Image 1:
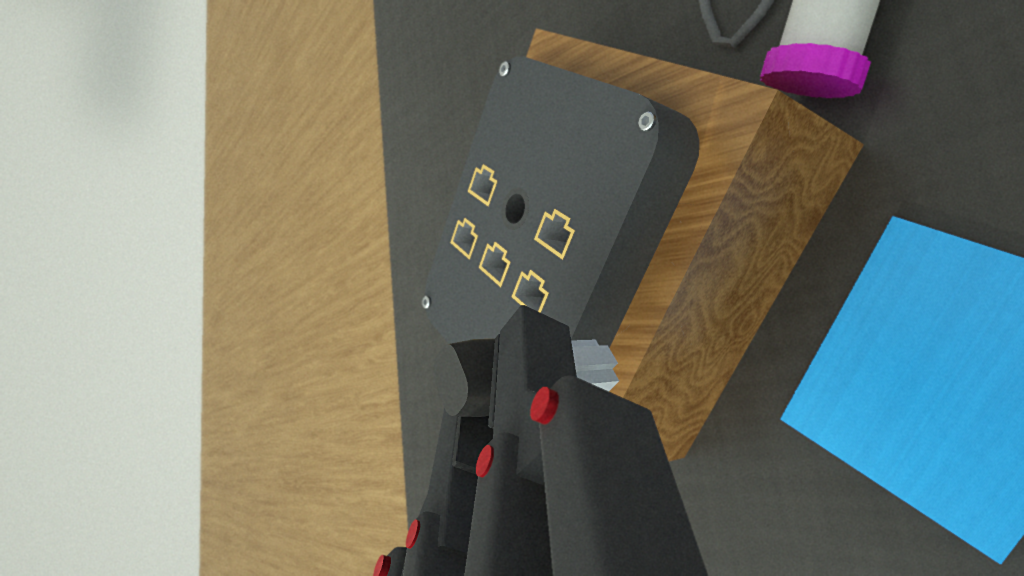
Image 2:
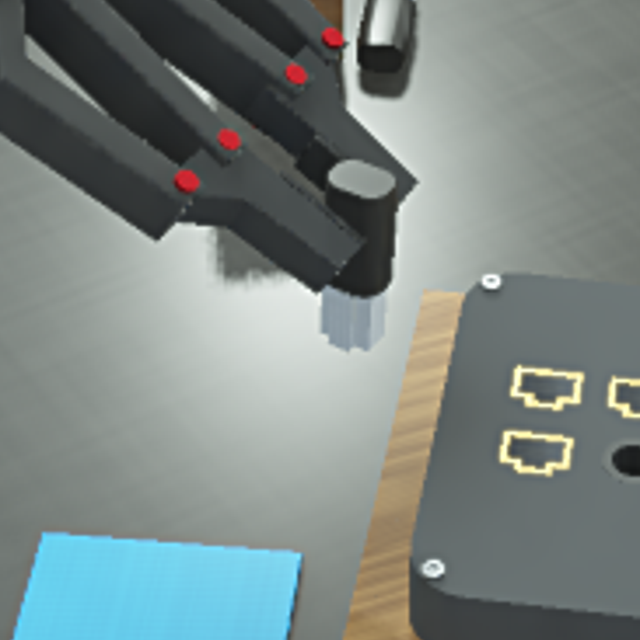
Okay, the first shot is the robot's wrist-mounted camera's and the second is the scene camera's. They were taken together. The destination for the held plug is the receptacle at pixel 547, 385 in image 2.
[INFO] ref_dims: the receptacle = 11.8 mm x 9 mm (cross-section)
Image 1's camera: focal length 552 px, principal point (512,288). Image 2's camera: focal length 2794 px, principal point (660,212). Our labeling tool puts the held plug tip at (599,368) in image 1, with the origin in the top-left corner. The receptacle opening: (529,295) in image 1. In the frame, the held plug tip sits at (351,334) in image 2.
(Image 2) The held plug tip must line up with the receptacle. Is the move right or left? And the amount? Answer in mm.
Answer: Right, 41.2 mm
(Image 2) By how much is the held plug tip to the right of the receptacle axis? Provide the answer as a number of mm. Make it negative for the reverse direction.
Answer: -41.2
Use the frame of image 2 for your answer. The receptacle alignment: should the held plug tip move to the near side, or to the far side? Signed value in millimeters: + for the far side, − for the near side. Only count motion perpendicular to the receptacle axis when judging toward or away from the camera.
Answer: -2.2
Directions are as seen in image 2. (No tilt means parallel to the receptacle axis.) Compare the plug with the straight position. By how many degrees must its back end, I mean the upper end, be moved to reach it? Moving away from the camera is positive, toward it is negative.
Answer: -3°
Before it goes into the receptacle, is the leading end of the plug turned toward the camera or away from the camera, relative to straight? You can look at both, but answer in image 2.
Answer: toward
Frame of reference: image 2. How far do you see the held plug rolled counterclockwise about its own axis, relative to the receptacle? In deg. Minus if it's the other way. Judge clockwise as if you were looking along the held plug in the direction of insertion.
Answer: -20
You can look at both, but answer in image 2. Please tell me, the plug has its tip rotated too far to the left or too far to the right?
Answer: Too far to the left.
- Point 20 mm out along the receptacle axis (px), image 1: (475,291)
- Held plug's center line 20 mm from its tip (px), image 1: (533,373)
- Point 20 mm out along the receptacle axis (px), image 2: (552,314)
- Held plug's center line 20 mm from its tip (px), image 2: (356,259)
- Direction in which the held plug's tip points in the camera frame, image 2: [-0.12, 0.80, 0.59]
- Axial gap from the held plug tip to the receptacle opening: 10.5 mm
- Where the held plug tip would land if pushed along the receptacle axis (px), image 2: (351,371)
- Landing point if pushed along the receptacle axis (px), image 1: (628,366)
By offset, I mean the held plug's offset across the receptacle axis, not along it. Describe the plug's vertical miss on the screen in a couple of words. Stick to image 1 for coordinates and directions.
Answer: Too far down
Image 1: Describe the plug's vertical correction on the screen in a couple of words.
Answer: Move it up
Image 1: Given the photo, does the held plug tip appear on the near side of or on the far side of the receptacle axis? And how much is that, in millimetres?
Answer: Near side, 36.8 mm
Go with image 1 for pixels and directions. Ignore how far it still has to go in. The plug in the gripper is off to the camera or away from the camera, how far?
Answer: To the camera, 36.8 mm.
